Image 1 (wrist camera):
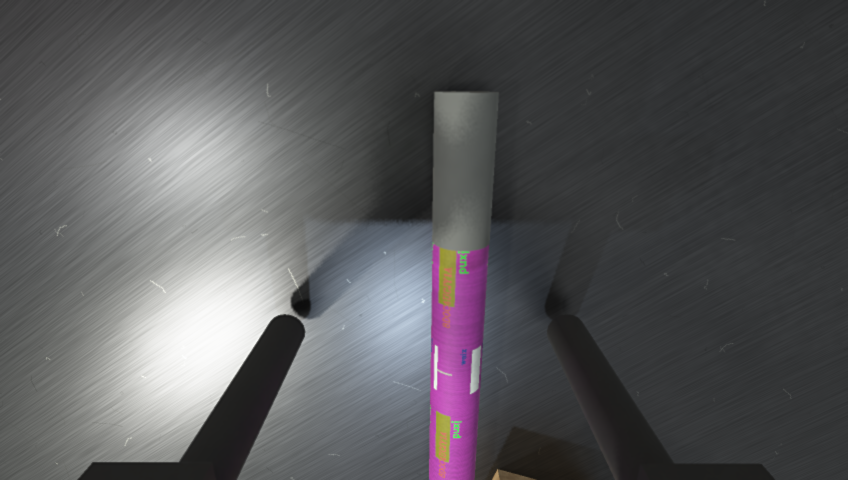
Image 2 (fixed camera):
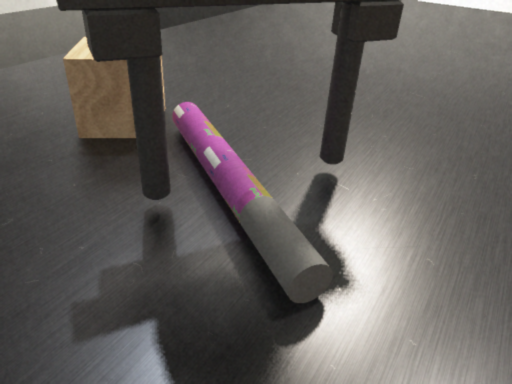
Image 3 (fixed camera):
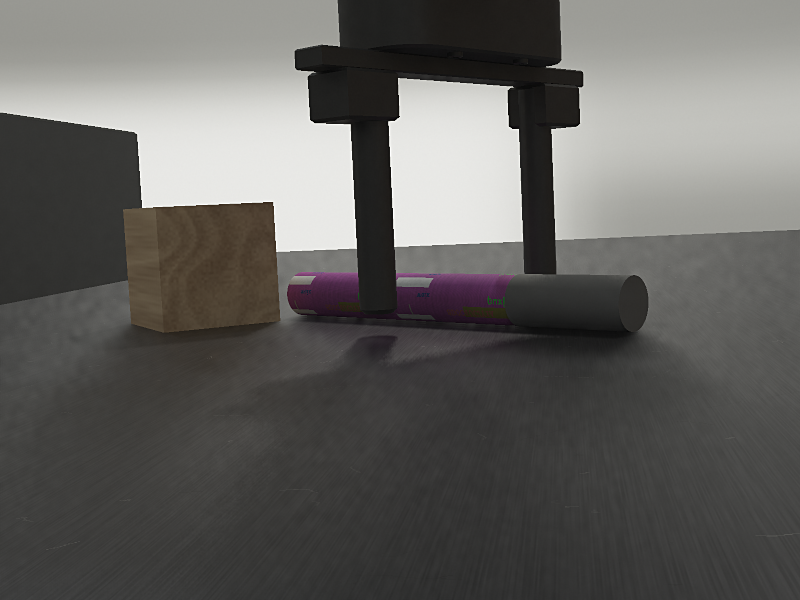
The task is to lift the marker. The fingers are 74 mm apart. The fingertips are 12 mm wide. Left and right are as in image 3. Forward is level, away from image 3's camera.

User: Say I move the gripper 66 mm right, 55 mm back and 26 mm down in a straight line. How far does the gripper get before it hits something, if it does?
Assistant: About 24 mm
